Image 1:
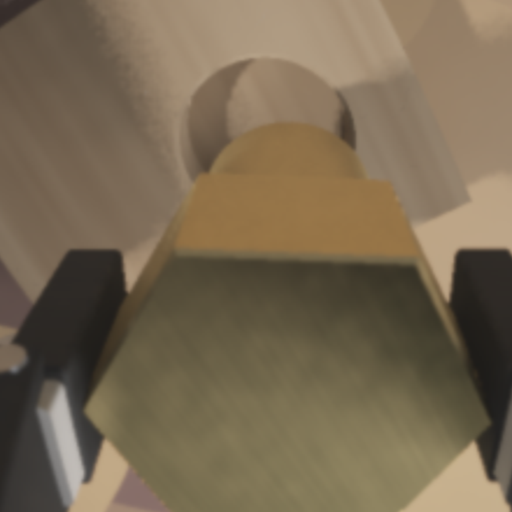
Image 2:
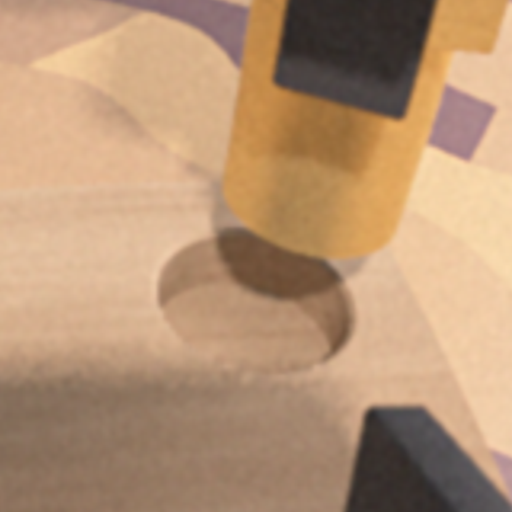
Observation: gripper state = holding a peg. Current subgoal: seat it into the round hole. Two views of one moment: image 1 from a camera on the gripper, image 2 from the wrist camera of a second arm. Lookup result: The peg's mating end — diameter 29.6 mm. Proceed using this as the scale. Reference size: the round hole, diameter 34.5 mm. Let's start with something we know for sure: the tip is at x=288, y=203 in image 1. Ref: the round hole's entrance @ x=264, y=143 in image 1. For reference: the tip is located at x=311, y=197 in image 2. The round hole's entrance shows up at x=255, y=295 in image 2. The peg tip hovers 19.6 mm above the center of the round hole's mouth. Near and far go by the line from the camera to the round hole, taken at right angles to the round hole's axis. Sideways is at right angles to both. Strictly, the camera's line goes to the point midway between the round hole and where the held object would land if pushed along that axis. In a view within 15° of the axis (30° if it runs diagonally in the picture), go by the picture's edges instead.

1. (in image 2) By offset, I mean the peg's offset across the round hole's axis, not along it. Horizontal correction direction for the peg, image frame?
left
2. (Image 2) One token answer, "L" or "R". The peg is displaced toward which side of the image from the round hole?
R
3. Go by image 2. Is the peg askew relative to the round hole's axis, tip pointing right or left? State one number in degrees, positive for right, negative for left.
0
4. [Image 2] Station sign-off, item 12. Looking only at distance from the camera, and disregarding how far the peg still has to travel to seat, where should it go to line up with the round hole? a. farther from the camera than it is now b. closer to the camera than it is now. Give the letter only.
b
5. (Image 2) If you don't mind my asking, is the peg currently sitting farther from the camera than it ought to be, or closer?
farther
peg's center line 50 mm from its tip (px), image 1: x=288, y=372
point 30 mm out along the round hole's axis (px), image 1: x=258, y=198
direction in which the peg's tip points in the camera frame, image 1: [0.00, -0.44, 0.90]
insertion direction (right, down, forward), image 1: [0.00, -0.44, 0.90]
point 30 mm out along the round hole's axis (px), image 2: x=289, y=151
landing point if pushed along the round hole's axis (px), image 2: x=288, y=286
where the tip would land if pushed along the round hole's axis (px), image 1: x=288, y=167
